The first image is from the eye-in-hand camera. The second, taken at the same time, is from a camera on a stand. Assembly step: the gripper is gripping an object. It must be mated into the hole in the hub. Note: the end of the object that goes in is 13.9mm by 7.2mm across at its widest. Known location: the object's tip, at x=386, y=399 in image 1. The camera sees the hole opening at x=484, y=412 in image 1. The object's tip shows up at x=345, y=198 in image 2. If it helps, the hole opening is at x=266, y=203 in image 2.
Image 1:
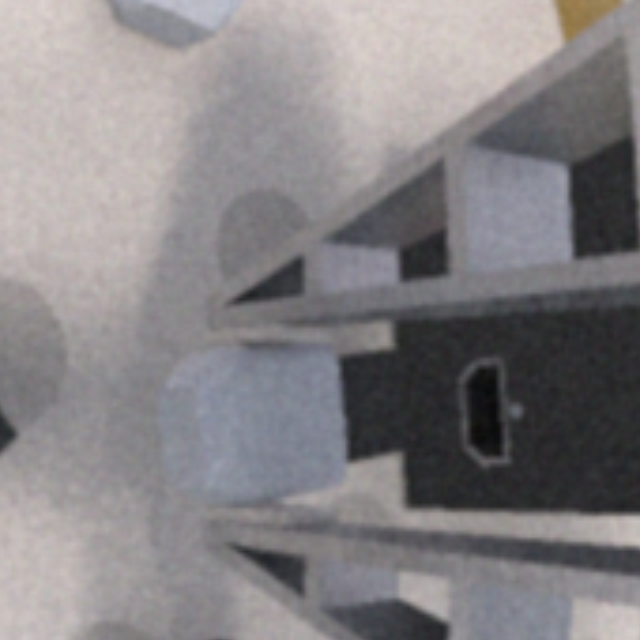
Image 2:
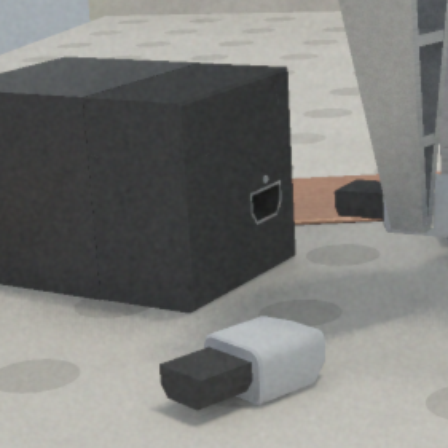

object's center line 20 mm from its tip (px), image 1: x=277, y=419
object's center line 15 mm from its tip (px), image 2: x=400, y=202
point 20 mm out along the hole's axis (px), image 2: x=332, y=209
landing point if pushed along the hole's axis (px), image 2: x=259, y=189
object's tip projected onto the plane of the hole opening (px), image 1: x=504, y=389

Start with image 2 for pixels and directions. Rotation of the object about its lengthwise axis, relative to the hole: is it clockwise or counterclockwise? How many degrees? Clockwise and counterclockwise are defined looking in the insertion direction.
clockwise, 2°

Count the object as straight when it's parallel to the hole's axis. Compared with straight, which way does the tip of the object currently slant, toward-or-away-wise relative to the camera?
Toward the camera

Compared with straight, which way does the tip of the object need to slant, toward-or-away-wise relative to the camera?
Away from the camera

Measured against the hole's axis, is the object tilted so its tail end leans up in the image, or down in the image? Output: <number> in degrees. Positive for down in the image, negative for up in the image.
-1

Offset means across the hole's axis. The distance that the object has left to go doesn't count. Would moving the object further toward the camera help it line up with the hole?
No

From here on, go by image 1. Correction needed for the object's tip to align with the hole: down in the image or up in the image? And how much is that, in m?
down, 0.0031 m
